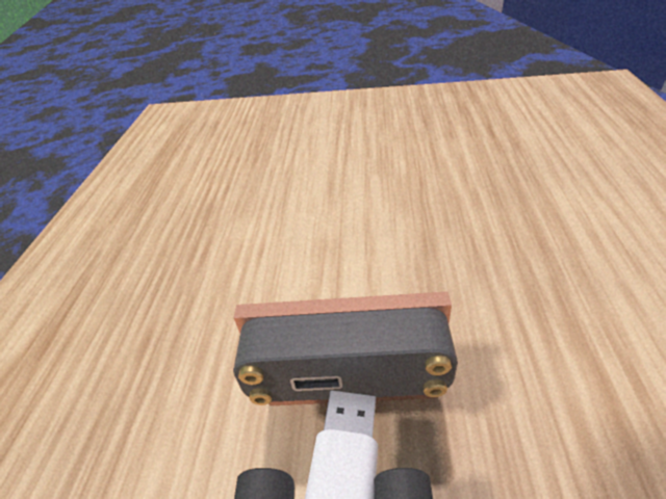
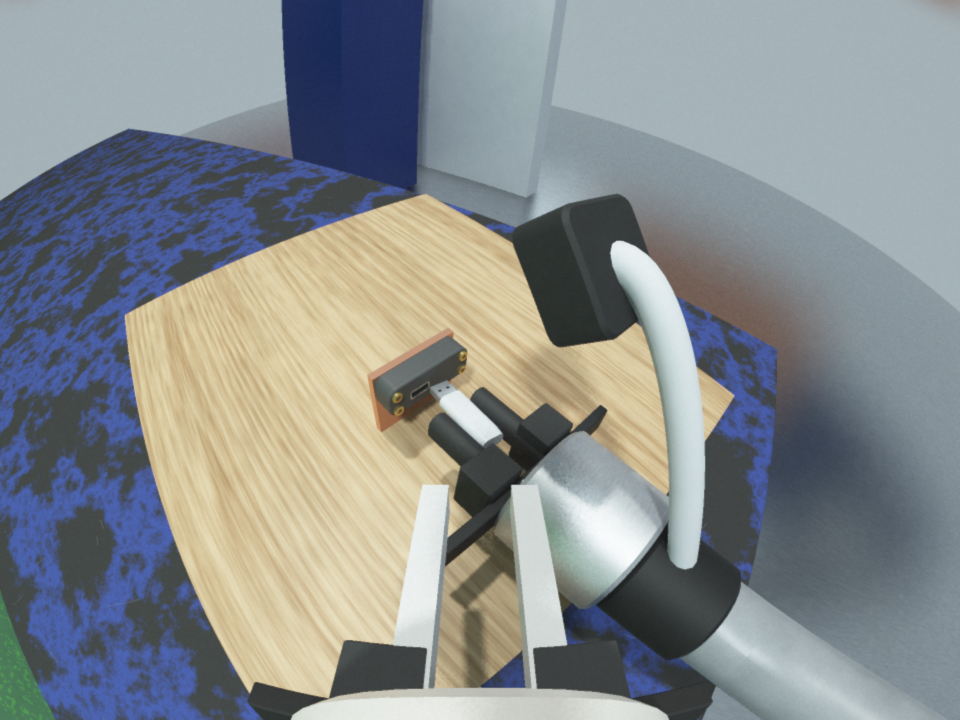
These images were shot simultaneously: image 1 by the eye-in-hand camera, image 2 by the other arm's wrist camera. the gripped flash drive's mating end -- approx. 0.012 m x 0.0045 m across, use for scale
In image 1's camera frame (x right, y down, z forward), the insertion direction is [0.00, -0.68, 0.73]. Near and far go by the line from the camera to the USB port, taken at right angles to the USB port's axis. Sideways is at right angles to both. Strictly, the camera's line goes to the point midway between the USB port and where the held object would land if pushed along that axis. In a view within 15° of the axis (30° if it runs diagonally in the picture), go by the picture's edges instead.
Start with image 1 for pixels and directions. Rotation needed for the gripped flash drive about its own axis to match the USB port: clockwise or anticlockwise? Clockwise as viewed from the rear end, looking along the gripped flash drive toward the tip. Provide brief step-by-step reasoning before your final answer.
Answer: Across its tip, its midline runs from (330, 394) to (375, 401)
Matched to the USB port, that would run from (330, 396) to (375, 399)
So it's rolled about 5° clockwise
Answer: Anticlockwise
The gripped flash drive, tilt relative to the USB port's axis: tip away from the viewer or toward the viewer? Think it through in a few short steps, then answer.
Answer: If it were straight, the gripped flash drive would be seen about 62° from end-on
It's seen about 56° from end-on
Its rear end leans 62 - 56 = 6° toward the viewer, so its tip points away from the viewer
Answer: Away
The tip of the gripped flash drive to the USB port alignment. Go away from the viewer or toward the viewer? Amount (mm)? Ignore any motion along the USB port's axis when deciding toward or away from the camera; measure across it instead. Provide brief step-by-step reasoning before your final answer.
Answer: Image 1: tip at (352, 397), USB port at (316, 383)
Image 2: tip at (438, 386), USB port at (420, 390)
Let g be the gap along the axis, d the offset away from image 1's camera, and s the offset to the right in image 1
s ≈ 9.8 mm
In image 1 it looks 3.4 mm out along the axis: 0.87 g + 0.49 d - 0.02 s = 3.4
In image 2 it looks -9.0 mm across the axis (down is positive): 0.53 d - 0.85 s = -9.0
Solving: g = 4.8 mm, d = -1.3 mm
Answer: 1.3 mm away
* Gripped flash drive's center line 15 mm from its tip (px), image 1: (345, 452)
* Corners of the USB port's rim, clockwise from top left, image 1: (293, 380), (338, 377), (339, 387), (295, 389)
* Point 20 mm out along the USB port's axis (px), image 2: (442, 411)
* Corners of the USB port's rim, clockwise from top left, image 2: (411, 393), (428, 382), (428, 387), (411, 398)
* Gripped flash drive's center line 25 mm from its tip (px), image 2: (463, 411)
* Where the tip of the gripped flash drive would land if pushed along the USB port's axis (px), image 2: (433, 381)
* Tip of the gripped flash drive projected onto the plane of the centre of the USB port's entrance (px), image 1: (352, 381)
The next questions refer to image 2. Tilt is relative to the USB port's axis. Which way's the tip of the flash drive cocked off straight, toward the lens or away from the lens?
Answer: Away
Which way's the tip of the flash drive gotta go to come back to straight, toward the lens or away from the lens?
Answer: Toward
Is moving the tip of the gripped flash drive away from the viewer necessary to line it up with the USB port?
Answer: No
